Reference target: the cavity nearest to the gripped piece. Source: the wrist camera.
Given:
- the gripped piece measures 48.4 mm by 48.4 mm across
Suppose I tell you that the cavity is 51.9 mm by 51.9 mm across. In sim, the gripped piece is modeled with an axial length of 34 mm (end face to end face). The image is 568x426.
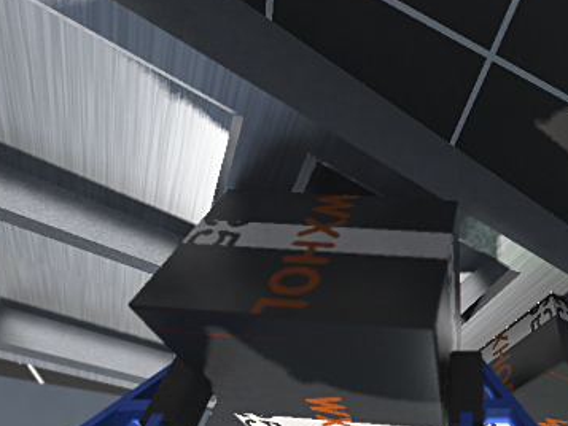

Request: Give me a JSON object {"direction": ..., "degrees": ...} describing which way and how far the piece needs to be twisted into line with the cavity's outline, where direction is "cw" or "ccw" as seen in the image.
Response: {"direction": "cw", "degrees": 36}
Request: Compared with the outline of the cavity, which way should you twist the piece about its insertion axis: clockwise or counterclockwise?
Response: Twist it clockwise.
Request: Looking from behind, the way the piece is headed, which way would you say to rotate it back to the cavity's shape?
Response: Clockwise.
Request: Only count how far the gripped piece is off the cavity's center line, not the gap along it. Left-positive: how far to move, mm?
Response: -3.3 mm
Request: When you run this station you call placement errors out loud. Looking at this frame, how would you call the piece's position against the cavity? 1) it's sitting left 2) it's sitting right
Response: 1
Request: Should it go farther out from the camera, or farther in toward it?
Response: Farther out from the camera, 6.6 mm.
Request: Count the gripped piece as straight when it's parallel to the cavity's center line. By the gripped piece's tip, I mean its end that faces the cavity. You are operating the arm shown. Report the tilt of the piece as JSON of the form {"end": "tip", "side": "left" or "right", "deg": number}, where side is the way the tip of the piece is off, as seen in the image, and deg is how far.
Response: {"end": "tip", "side": "right", "deg": 5}
